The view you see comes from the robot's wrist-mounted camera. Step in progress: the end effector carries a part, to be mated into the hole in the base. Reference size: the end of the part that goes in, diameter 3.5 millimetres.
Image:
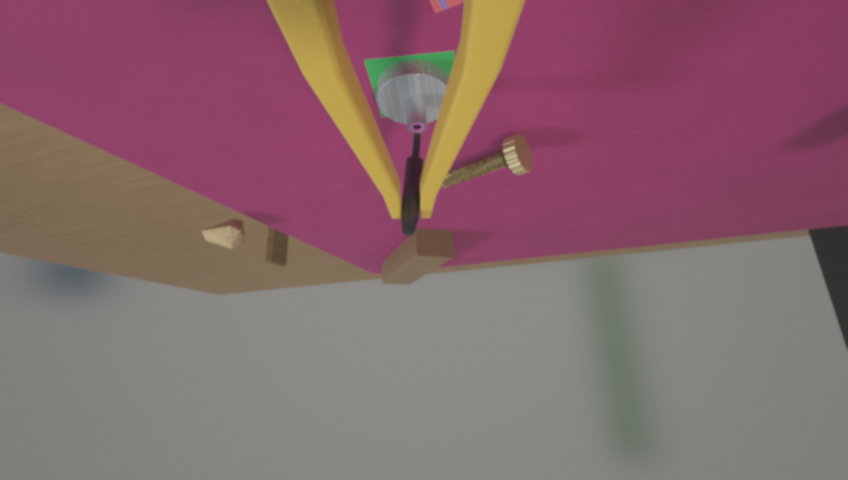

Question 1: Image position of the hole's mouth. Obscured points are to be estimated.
(417, 127)
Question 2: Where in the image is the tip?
(417, 134)
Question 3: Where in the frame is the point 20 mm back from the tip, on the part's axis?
(413, 172)
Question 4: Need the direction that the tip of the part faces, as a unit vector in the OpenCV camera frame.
[0.08, -0.93, 0.37]
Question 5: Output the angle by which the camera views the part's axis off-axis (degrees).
55.0
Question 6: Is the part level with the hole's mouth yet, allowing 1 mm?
no
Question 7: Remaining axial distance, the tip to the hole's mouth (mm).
3.8 mm
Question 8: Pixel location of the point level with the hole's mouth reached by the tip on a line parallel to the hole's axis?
(417, 127)
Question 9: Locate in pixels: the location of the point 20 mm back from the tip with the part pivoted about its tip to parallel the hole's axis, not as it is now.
(418, 172)
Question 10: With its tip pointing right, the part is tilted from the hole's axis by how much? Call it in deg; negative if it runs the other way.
+5.5
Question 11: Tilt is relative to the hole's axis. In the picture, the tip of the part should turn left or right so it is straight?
left
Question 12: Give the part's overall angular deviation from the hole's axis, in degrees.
5.5
